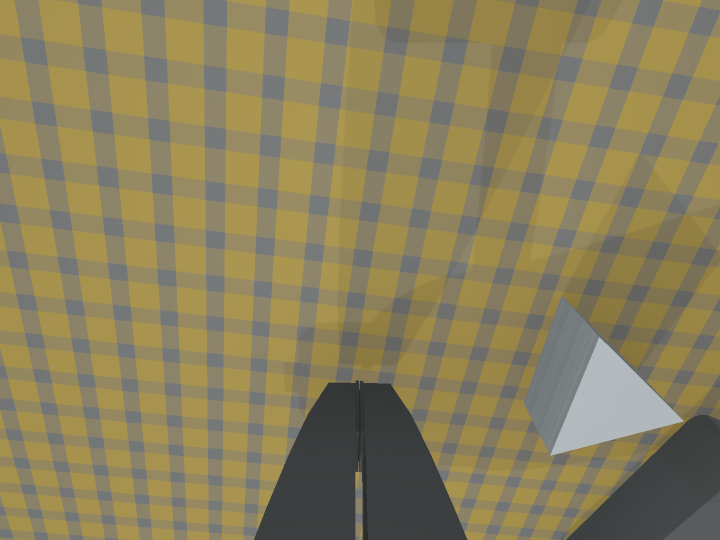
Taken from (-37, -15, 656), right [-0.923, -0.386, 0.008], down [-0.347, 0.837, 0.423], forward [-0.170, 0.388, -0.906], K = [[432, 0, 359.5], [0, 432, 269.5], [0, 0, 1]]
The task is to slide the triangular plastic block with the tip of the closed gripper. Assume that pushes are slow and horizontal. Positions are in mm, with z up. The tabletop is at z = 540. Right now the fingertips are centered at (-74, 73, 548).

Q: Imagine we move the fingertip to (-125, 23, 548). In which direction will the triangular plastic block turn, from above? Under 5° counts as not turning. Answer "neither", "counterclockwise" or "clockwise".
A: clockwise

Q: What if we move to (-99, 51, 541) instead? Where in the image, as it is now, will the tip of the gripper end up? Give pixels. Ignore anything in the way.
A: (455, 359)

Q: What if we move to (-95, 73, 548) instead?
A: (418, 419)
